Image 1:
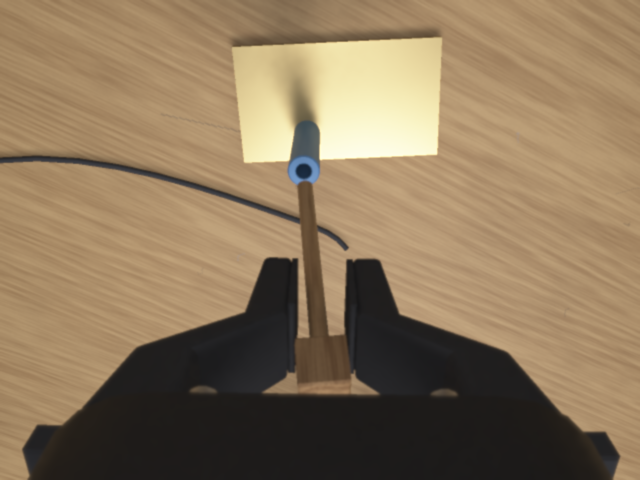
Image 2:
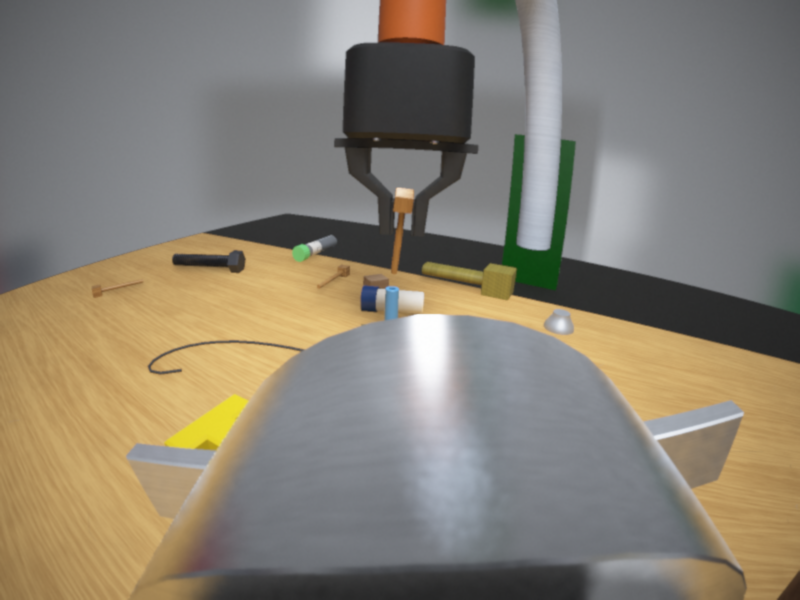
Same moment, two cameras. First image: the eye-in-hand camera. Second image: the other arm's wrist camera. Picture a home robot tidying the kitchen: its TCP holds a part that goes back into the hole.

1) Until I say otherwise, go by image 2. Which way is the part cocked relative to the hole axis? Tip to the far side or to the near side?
Far side

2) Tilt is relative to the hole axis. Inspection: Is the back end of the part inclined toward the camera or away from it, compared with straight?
The back end is inclined 23° toward the camera.

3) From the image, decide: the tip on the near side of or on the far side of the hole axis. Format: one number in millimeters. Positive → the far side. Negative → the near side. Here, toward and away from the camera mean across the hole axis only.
-0.3

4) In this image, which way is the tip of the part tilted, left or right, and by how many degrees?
Left, 4 degrees

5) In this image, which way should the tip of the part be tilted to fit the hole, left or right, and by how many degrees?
Right, 4 degrees
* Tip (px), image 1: (304, 186)
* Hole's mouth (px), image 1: (303, 171)
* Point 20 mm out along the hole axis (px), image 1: (301, 194)
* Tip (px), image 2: (393, 272)
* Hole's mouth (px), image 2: (392, 288)
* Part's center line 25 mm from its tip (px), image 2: (397, 244)
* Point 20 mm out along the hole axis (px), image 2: (393, 261)
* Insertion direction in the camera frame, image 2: [-0.04, 0.93, 0.36]
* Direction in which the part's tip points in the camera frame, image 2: [-0.11, 0.71, 0.70]
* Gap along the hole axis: 12.4 mm
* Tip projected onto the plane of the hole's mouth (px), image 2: (393, 288)
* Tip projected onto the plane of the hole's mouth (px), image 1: (306, 172)

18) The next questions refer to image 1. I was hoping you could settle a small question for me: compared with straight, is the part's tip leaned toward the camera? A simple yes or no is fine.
Yes

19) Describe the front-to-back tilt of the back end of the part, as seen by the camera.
Leaning away from the camera
